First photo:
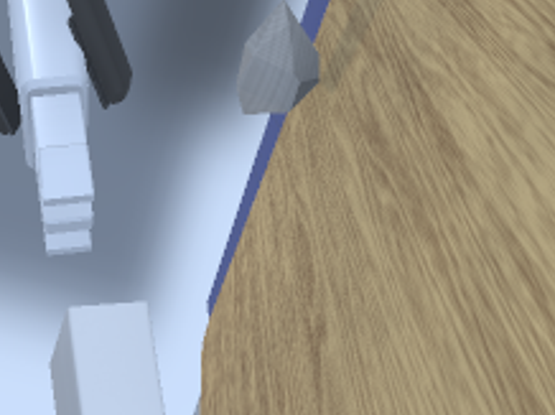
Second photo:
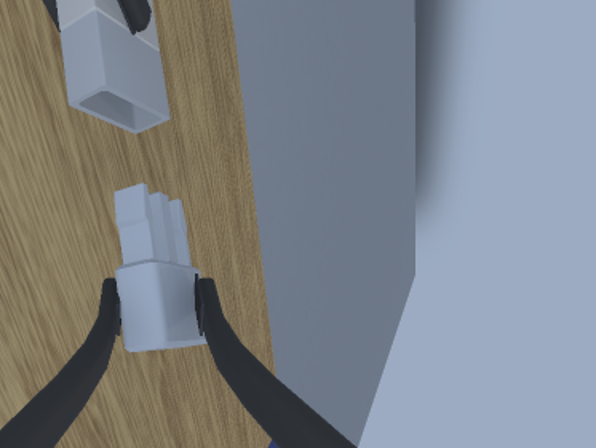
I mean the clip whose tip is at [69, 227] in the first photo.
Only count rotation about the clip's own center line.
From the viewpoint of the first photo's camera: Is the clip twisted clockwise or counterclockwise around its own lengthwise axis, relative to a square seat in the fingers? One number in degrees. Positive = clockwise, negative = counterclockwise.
+29.2
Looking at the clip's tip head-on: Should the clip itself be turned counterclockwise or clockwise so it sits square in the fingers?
Counterclockwise
